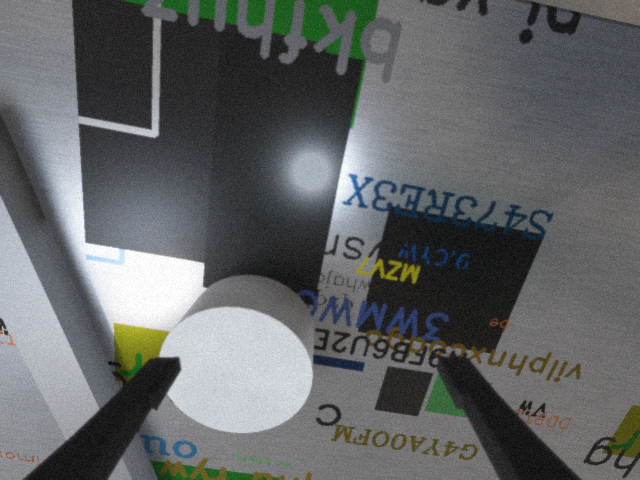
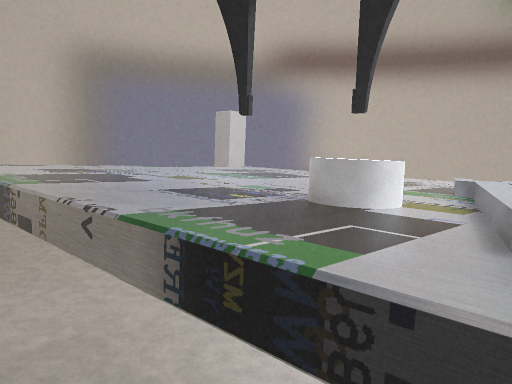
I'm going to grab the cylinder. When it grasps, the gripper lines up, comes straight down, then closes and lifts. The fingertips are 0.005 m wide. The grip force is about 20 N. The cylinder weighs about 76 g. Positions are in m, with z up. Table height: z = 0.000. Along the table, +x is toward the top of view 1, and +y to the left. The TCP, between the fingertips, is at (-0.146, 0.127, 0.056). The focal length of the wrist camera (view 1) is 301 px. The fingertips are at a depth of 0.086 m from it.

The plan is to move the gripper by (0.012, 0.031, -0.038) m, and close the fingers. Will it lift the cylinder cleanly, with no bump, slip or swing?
No

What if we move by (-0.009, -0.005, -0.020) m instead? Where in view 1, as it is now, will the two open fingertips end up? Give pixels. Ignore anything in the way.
(224, 344) and (428, 343)
